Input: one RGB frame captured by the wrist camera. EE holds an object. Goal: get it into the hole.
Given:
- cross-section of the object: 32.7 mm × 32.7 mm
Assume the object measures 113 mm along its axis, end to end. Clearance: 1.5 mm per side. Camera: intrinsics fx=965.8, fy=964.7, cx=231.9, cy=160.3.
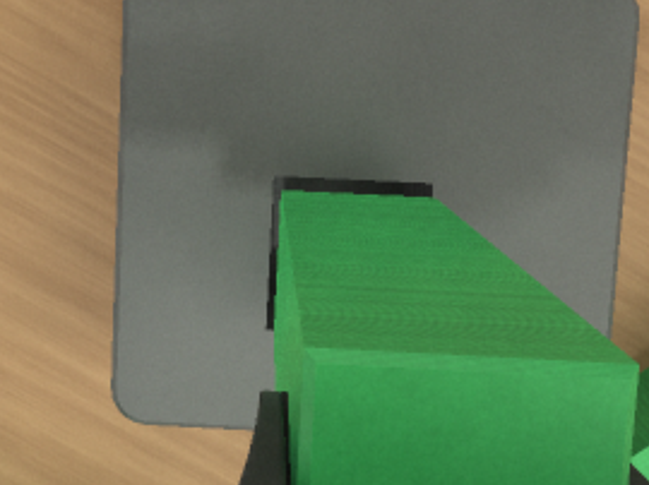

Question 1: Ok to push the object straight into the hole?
Yes. It's lined up and straight, so push it straight in.
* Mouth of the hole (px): [348, 257]
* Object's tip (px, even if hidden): [353, 268]
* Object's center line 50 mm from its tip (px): [382, 335]
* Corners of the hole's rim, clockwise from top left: [273, 175], [433, 183], [422, 338], [265, 330]
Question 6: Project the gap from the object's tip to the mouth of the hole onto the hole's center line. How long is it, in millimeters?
Unclear from nearly end-on: about 0 to 23 mm. A look from the side would help.
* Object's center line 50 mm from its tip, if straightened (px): [382, 335]
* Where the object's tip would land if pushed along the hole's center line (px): [348, 257]
